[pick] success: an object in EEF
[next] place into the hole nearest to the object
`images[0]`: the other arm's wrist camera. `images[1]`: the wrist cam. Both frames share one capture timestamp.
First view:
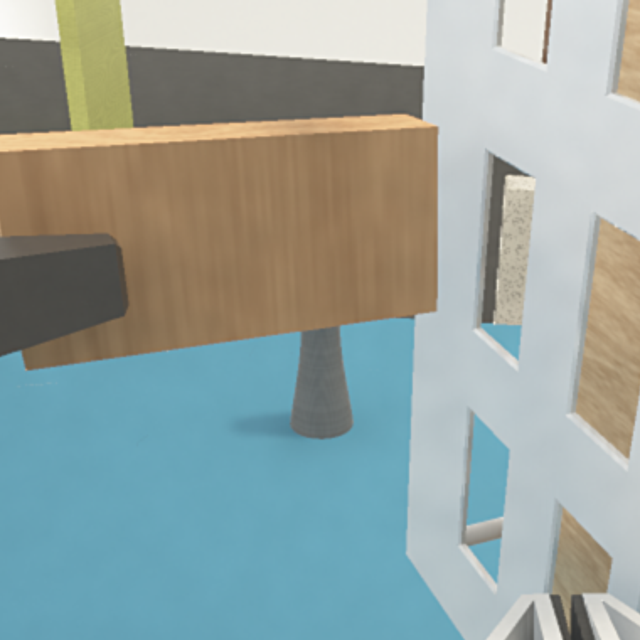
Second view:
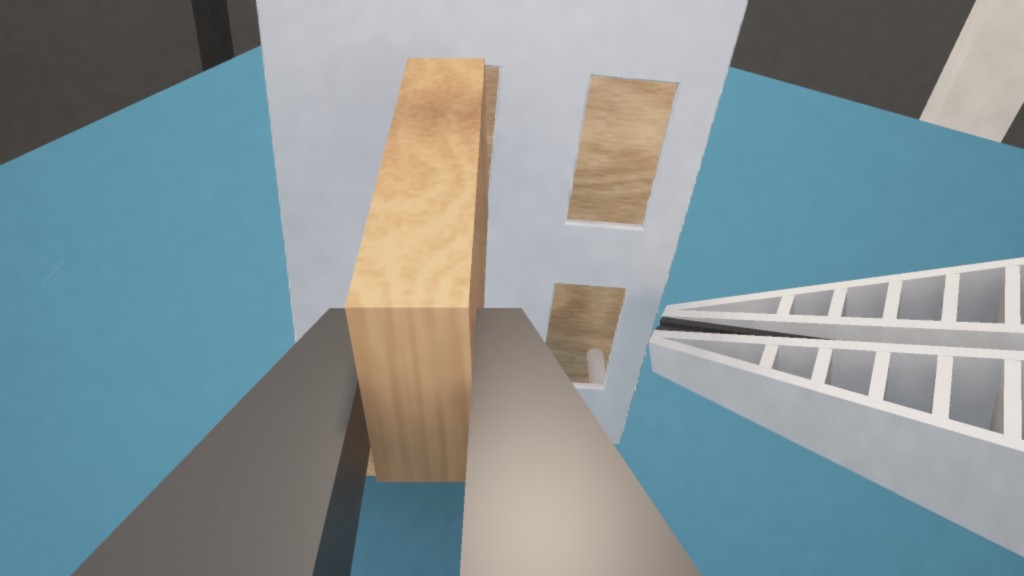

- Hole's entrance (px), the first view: (501, 260)
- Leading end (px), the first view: (421, 213)
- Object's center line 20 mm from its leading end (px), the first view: (302, 225)
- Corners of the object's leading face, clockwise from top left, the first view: (405, 114), (438, 126), (437, 311), (406, 289)
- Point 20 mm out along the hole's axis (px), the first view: (395, 274)
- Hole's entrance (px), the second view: (450, 144)
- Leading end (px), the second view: (450, 138)
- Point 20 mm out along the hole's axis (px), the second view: (443, 198)
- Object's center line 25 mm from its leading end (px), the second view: (440, 218)
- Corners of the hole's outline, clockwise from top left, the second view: (409, 60), (499, 68), (486, 216), (407, 210)
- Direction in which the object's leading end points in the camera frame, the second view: [0.00, -0.64, 0.77]
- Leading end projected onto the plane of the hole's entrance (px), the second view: (455, 97)
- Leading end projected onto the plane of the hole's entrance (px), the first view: (507, 205)

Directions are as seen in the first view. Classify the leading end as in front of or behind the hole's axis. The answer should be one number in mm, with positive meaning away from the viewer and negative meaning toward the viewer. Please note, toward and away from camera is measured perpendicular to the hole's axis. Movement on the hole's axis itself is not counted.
-4

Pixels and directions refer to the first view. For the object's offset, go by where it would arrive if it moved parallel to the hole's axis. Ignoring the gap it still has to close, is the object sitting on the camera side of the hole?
Yes

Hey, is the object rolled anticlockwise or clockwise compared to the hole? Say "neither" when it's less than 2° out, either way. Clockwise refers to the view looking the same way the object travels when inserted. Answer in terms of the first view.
Anticlockwise

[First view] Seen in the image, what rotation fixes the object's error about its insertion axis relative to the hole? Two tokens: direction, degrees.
clockwise 5

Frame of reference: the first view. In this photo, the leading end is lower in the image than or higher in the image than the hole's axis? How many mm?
9 mm higher

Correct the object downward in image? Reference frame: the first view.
Yes

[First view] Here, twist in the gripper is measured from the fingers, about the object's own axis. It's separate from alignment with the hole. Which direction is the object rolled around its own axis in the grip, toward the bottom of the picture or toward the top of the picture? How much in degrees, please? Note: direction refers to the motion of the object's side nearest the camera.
0°

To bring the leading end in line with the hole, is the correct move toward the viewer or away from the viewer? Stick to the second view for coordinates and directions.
Away

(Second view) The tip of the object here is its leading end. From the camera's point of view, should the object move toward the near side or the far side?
Toward the far side.
